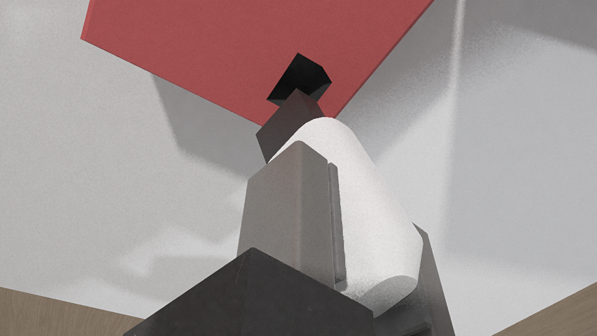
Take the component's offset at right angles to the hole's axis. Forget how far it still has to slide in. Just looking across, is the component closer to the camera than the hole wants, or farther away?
farther away
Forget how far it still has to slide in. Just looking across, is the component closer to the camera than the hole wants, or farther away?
farther away
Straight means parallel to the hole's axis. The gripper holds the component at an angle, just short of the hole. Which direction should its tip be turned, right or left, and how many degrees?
Right, 18.1 degrees
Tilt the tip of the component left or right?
Right
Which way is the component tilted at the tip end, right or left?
Left
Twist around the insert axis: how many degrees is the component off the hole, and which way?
11.5°, clockwise
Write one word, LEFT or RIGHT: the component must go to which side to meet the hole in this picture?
RIGHT
